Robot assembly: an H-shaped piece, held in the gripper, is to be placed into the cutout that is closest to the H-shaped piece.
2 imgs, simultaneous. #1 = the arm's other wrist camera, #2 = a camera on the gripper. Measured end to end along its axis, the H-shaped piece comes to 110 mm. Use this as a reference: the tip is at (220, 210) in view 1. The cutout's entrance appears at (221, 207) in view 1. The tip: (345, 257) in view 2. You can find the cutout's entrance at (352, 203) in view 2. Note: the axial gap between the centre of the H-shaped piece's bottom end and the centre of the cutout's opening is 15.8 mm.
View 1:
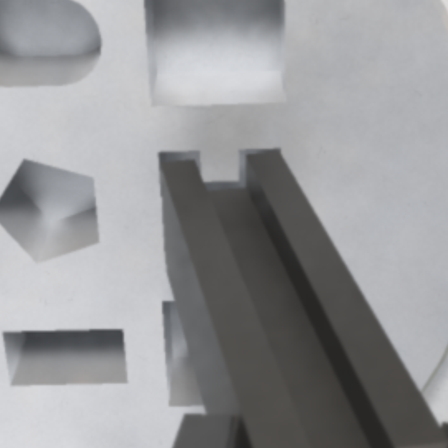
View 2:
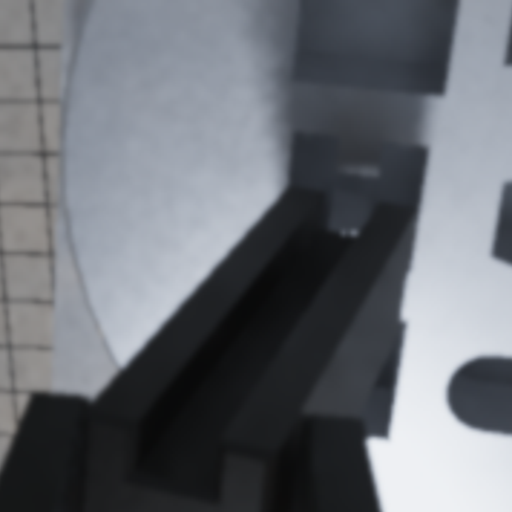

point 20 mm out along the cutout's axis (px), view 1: (220, 241)
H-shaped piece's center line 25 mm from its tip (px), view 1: (241, 260)
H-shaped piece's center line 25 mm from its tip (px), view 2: (317, 299)
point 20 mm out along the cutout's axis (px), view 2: (349, 238)
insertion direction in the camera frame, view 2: [0.16, -0.41, 0.90]
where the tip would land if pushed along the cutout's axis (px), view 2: (348, 228)
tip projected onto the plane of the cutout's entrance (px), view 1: (221, 184)
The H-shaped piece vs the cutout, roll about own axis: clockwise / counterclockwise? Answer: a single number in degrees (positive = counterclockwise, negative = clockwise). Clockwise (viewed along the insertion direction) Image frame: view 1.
0
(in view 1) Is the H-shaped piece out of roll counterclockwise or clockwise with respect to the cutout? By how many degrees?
0°
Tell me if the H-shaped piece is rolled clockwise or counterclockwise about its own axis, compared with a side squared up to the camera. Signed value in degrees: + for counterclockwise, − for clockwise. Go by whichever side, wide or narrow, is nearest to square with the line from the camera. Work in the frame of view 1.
-19
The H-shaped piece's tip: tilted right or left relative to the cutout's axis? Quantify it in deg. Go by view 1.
10° left
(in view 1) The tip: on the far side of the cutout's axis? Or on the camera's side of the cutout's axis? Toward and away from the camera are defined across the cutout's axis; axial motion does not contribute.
camera's side
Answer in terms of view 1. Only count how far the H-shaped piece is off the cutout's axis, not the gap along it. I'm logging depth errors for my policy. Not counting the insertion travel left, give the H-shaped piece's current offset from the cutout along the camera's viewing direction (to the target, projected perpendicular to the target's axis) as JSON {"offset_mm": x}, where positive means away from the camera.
{"offset_mm": -5.7}
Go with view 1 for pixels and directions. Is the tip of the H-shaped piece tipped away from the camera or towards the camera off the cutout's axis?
towards
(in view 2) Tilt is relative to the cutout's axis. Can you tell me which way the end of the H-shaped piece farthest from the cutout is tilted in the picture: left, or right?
Left
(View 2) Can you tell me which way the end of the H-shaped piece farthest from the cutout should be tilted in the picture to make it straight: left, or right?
Right
